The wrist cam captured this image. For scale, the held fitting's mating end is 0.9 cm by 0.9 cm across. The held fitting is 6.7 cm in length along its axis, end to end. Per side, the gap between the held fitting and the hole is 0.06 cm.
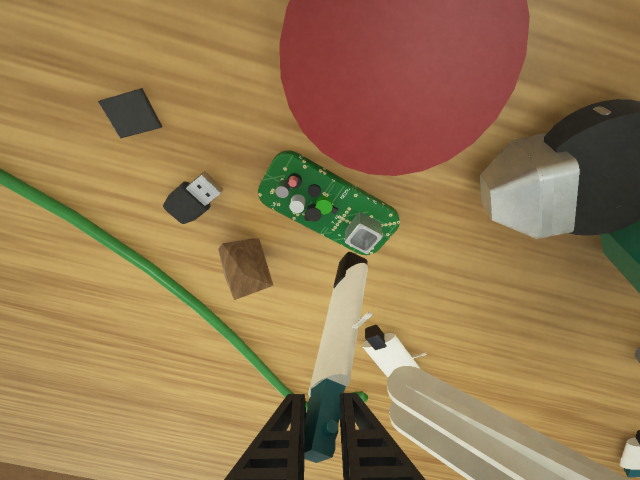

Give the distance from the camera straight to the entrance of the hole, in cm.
16.5 cm

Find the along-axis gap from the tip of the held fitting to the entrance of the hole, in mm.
27.8

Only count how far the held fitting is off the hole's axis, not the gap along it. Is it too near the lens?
Yes

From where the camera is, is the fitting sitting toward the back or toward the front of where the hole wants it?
front

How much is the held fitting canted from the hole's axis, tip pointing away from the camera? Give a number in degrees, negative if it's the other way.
-8.2

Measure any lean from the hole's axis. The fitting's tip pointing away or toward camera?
toward

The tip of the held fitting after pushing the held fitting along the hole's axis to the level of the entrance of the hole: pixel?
[353, 221]

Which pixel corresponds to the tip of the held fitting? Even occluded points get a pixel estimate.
[353, 261]

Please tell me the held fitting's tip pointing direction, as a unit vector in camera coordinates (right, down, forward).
[0.21, -0.70, 0.68]

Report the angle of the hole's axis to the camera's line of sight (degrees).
36.5

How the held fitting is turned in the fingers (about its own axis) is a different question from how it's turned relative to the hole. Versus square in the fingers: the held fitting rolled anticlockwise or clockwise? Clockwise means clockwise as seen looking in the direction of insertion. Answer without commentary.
clockwise

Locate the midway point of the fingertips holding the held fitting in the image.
[322, 401]

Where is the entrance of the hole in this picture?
[363, 239]

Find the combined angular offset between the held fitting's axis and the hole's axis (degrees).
11.7
